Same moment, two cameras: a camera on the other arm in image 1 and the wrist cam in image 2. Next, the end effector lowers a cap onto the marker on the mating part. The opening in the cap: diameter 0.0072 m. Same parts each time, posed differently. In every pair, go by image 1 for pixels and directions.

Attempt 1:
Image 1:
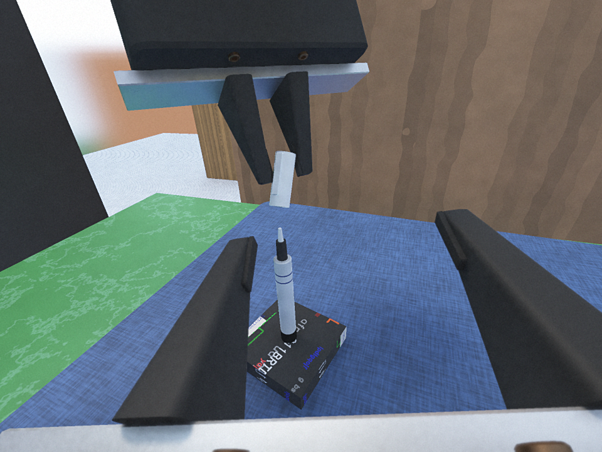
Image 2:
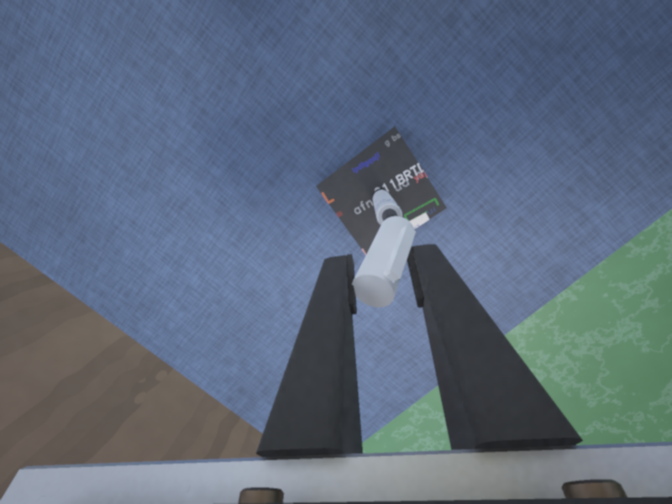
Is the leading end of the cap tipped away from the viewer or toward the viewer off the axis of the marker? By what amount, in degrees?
24° toward
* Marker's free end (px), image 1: (279, 228)
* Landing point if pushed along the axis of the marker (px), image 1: (281, 229)

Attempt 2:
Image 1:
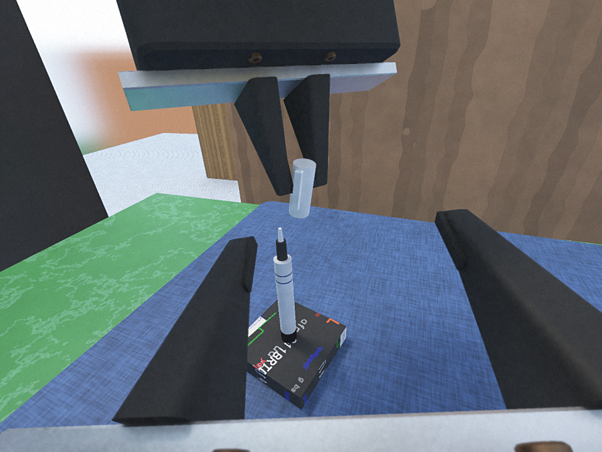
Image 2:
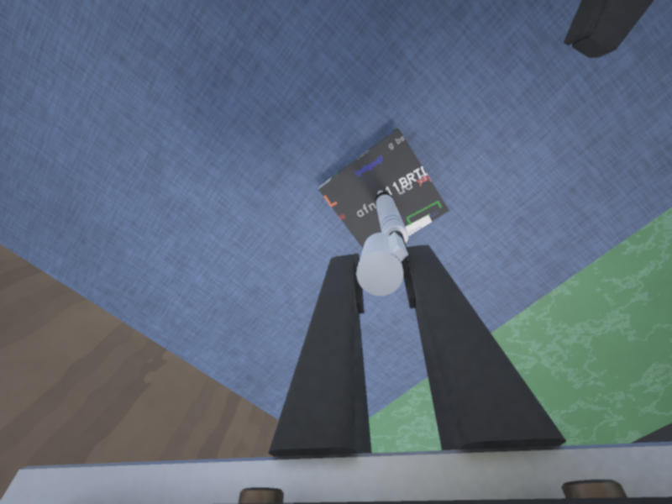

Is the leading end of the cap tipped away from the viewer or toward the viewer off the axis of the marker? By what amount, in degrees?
9° away
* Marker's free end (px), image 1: (279, 228)
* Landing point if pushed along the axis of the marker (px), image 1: (299, 231)

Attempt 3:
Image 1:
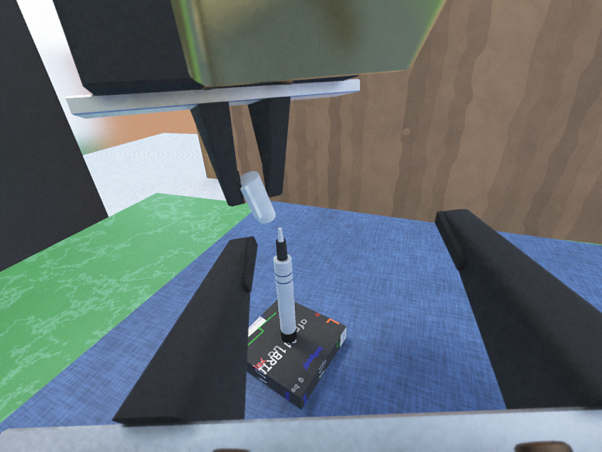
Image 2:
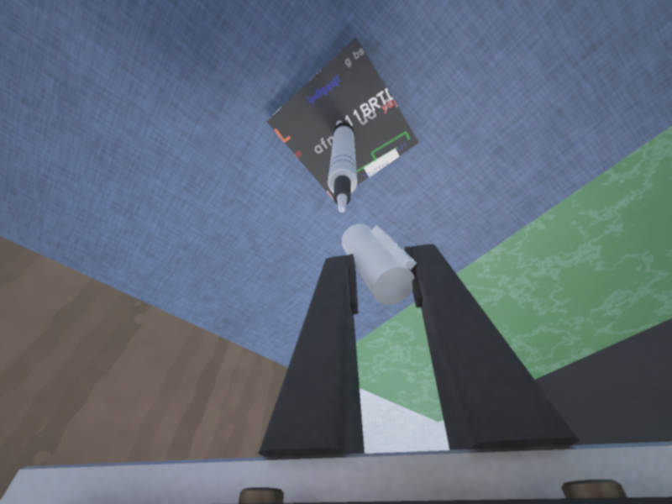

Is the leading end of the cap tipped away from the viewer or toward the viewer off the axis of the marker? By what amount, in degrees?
12° away
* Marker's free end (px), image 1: (279, 228)
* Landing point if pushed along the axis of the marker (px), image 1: (267, 223)

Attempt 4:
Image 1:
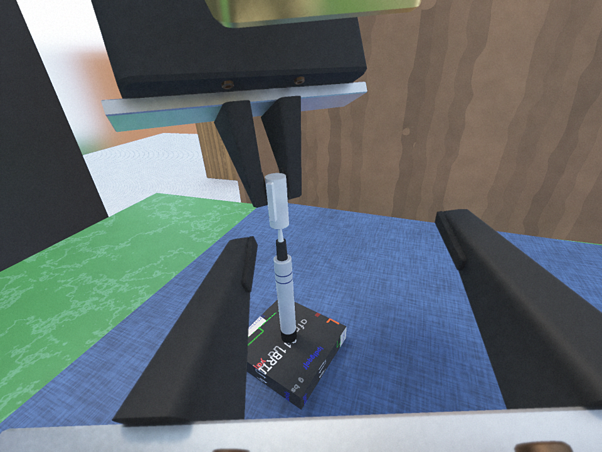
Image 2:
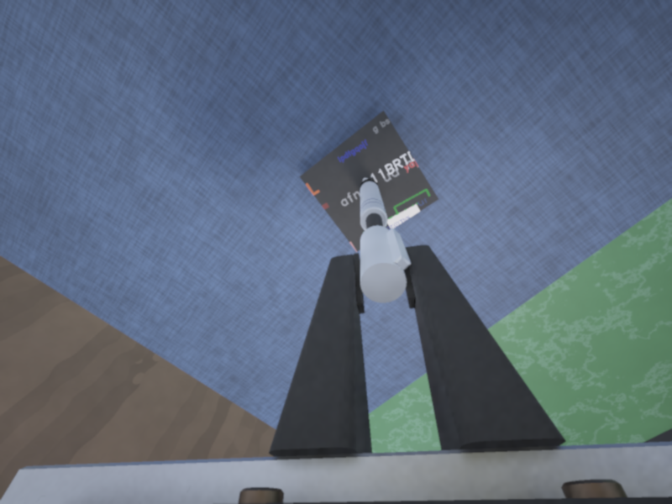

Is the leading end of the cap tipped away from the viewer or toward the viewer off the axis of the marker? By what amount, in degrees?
0°
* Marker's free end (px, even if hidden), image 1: (279, 228)
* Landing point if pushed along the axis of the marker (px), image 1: (279, 228)

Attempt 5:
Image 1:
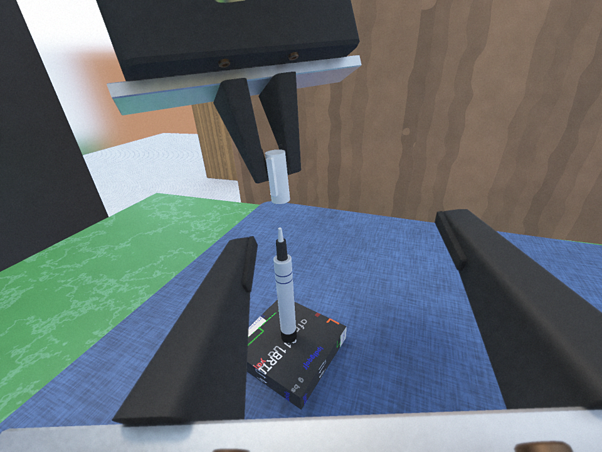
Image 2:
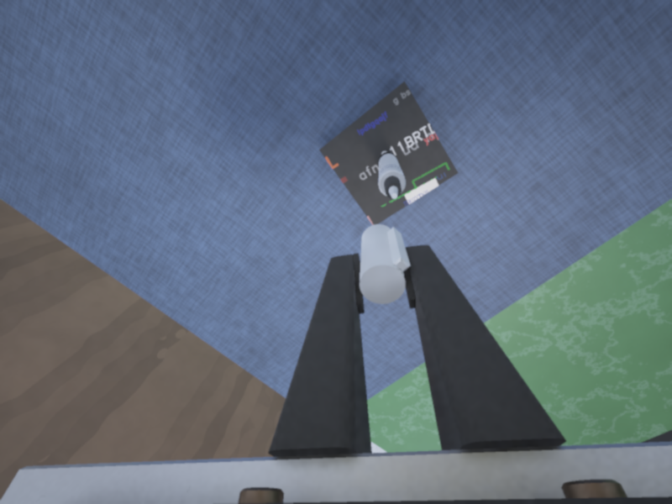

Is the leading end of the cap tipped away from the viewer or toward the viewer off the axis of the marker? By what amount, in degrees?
0°
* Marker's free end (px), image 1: (279, 228)
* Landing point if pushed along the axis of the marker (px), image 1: (282, 217)
